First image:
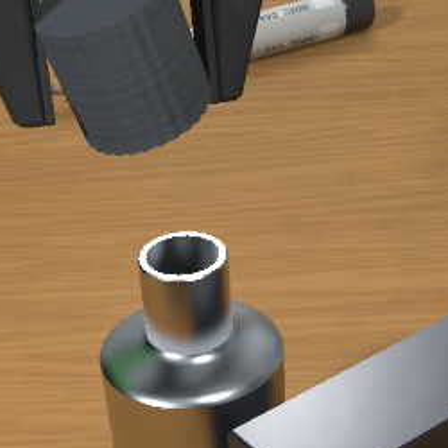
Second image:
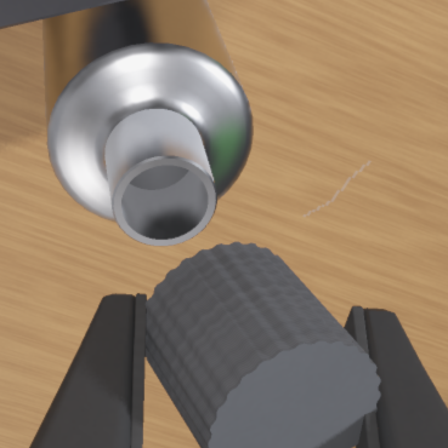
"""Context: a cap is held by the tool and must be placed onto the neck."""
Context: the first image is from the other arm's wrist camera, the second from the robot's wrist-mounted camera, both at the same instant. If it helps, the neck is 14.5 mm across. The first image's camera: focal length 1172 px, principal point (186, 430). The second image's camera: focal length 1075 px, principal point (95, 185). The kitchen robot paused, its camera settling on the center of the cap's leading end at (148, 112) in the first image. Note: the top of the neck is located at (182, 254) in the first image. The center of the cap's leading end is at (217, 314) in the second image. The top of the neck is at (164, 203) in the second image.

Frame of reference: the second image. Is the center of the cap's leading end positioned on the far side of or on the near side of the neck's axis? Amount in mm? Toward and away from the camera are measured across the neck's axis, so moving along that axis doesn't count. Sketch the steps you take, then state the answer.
The second image: leading end at (217, 314), neck at (164, 203)
The first image: leading end at (148, 112), neck at (182, 254)
Let g be the gap along the axis, d the offset away from the second image's camera, and s the offset to the right in the second image
s ≈ 3.2 mm
In the second image it looks 13.8 mm out along the axis: 0.53 g + 0.85 d - 0.02 s = 13.8
In the first image it looks 20.6 mm out along the axis: 0.85 g + 0.44 d - 0.29 s = 20.6
Solving: g = 24.9 mm, d = 0.8 mm
Final answer: 0.8 mm to the far side
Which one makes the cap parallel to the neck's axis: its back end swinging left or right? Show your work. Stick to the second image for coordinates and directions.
Leading end at (217, 314)
10 mm back along its center line: (256, 366)
If it were straight, that would be at (231, 370)
The difference has a component of 25.1 px right
At about 9.33 px/mm, that's 25.1 / 9.33 = 2.7 mm
Its back end leans asin(2.7 / 10) = 16° that way, so its leading end points left
Final answer: left
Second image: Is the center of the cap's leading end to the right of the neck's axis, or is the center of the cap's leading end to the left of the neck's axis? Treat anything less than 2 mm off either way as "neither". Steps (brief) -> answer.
Leading end at (217, 314), neck at (164, 203)
Gap along the axis ≈ 25.0 mm
Pushed straight on, it lands at (188, 202)
Its miss has a component of 23.4 px right
Scale that way ≈ 7.4 px/mm
Offset = 23.4 / 7.4 = 3.2 mm
Final answer: right
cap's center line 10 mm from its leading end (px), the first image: (123, 52)
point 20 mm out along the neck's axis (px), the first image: (172, 139)
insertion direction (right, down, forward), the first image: [0.08, 0.76, 0.65]
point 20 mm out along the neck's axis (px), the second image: (183, 289)
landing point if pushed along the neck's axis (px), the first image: (163, 260)
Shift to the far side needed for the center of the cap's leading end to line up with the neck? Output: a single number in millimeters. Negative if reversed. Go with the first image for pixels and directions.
+1.0
